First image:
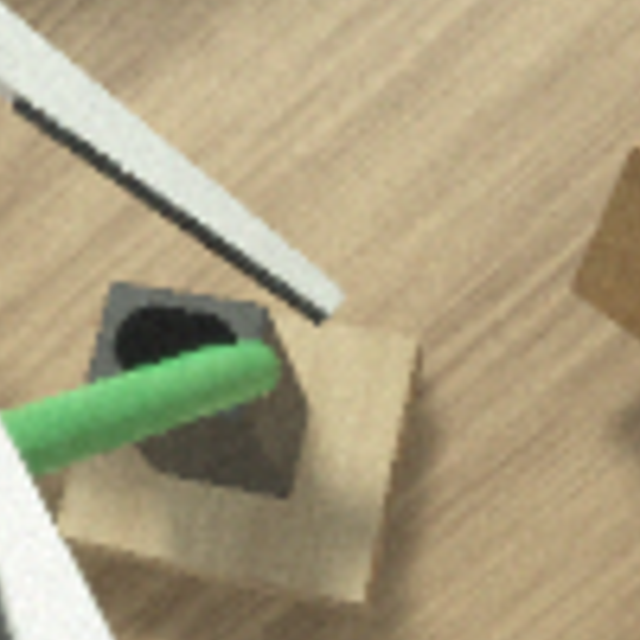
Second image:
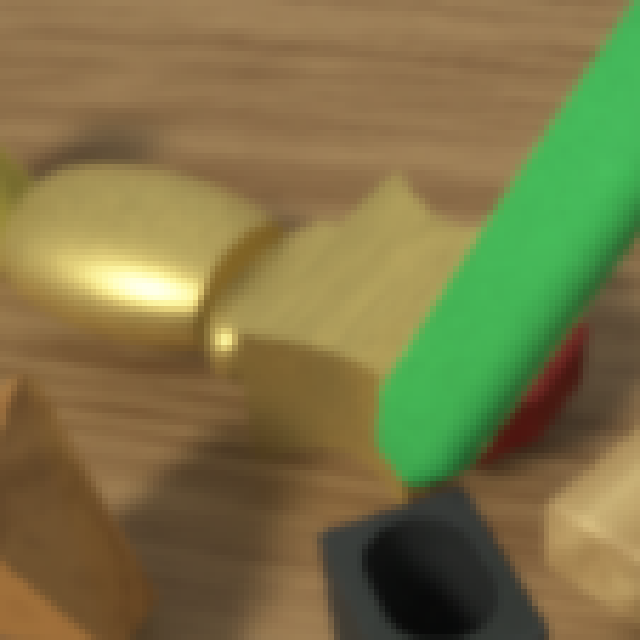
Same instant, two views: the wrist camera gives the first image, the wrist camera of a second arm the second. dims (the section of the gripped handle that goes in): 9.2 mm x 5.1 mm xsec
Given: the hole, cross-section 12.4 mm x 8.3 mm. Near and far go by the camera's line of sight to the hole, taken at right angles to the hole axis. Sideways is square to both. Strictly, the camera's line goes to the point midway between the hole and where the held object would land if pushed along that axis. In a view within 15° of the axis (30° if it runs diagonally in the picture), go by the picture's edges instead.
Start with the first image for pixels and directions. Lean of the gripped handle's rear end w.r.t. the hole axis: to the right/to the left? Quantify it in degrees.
left, 26 deg
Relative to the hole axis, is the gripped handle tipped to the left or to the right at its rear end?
left
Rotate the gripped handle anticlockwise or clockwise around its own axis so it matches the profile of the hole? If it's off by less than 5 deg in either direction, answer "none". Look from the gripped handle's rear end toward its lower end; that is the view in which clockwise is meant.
clockwise
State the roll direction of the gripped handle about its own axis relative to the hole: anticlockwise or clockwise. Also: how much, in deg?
anticlockwise, 17 deg
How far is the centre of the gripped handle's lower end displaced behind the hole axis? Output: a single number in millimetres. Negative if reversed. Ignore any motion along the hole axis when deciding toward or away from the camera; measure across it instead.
-7
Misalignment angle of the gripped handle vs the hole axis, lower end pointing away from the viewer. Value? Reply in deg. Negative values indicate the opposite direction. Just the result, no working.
13
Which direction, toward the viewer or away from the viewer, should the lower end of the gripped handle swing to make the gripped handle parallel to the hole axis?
toward
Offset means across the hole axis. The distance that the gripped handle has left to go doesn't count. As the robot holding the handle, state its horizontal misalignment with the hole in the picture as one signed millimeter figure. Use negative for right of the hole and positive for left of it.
-5 mm
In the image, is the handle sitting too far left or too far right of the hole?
Right
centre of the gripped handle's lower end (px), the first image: (250, 365)
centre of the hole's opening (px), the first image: (174, 347)
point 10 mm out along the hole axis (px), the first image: (156, 317)
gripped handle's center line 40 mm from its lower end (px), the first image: (37, 438)
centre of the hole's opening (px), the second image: (429, 578)
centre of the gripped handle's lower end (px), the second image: (404, 459)
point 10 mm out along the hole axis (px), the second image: (421, 479)
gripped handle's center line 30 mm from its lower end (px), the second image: (612, 156)
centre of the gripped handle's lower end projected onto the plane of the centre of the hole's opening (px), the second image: (407, 496)
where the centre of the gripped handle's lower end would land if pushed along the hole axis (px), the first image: (255, 376)
